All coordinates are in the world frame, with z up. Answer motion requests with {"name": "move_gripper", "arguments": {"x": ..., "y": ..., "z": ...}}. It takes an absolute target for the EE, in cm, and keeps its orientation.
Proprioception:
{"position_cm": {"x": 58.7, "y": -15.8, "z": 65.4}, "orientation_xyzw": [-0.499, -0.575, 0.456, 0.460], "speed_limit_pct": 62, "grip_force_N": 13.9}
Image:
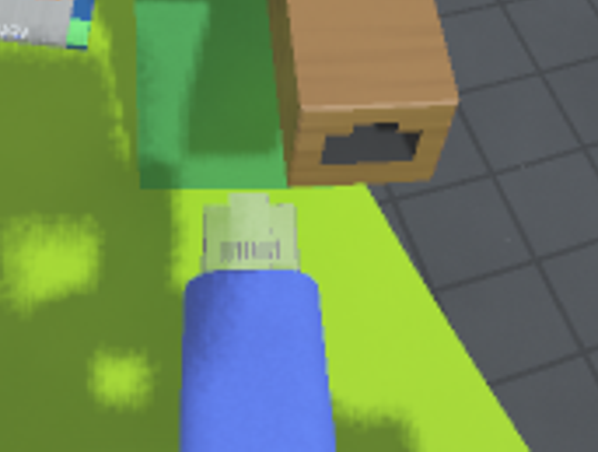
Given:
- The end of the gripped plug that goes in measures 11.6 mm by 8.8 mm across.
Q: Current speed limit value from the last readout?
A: 62%
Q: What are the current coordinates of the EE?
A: {"x": 58.7, "y": -15.8, "z": 65.4}
